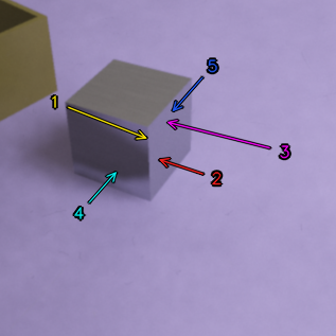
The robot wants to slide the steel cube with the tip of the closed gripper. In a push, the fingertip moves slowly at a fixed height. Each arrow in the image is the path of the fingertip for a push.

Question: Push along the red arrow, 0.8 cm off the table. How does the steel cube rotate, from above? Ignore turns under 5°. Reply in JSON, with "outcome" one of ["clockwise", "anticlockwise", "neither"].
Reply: {"outcome": "neither"}
